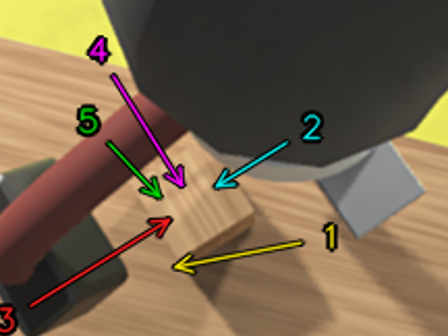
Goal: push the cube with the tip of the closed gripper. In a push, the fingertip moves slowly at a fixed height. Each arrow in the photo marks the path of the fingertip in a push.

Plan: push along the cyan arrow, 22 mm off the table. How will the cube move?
It slides along with almost no turn.
